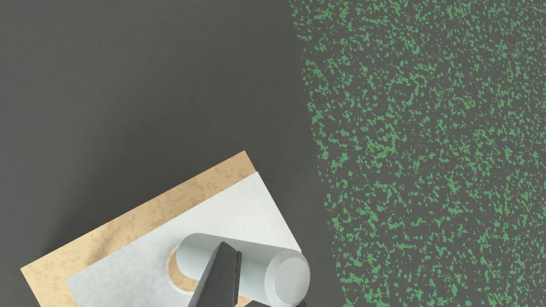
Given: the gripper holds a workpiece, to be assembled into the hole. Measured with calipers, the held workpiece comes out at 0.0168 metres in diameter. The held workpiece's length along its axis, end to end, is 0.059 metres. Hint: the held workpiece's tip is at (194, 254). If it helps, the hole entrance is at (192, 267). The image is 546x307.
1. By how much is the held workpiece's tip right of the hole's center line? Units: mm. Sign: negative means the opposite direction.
-2.2
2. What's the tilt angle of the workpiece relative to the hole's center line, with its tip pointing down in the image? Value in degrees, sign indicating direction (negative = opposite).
-8
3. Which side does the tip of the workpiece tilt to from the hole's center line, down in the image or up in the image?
Up
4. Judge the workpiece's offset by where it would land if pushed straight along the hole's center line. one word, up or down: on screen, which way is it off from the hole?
up
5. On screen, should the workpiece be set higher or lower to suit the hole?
lower
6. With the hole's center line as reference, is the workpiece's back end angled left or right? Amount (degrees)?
Right, 14 degrees
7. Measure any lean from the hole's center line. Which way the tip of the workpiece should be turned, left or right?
It should be turned to the right.
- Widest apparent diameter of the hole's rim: 49 px
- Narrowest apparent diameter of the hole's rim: 46 px
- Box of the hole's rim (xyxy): [169, 243, 215, 291]
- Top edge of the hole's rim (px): (193, 242)
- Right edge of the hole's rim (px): (215, 267)
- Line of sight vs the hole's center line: 14 degrees
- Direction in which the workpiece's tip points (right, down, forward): [-0.61, 0.06, 0.79]
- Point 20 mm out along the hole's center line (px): (206, 266)
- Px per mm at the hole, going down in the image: 2.6
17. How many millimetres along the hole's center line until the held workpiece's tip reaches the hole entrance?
Unclear from nearly end-on: about 6 to 26 mm. A look from the side would help.
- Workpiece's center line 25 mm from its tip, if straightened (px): (212, 252)
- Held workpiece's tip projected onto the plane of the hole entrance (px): (188, 255)
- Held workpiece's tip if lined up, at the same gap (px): (199, 267)
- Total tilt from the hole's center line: 16 degrees
